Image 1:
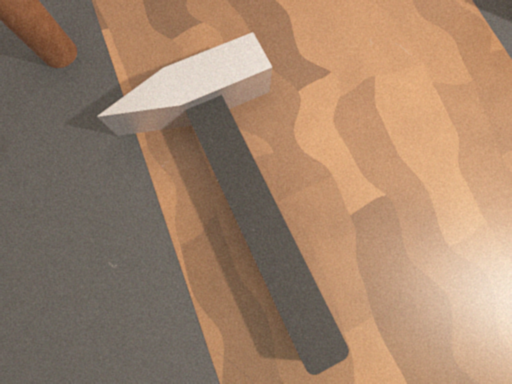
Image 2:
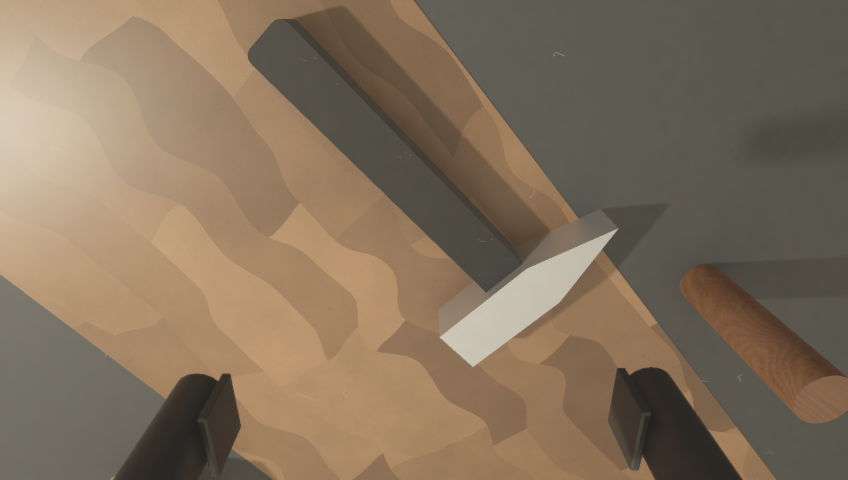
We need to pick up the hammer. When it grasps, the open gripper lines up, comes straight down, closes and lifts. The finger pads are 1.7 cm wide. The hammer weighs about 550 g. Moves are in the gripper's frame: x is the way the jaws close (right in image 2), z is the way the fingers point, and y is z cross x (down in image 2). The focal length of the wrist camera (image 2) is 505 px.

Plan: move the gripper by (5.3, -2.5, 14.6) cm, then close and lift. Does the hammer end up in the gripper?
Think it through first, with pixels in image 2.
Open fingertips: (434, 152) and (623, 150)
Their height above the table: 1.2 cm
Way in: a finger hits the hammer at (429, 156).
Answer: No.
